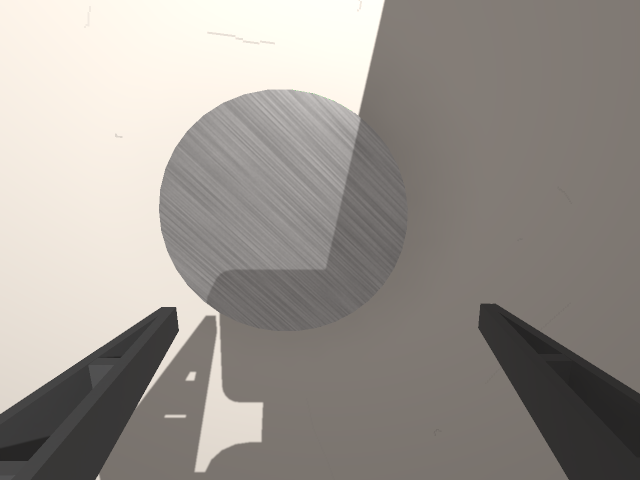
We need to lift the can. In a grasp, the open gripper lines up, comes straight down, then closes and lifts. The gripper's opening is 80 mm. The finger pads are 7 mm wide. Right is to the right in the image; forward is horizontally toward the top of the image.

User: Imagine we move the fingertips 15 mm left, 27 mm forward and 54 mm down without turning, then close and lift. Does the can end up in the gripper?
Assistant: No.

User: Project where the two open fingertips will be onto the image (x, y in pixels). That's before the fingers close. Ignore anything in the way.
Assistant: (175, 183) and (395, 179)

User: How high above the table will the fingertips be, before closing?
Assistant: 22 mm
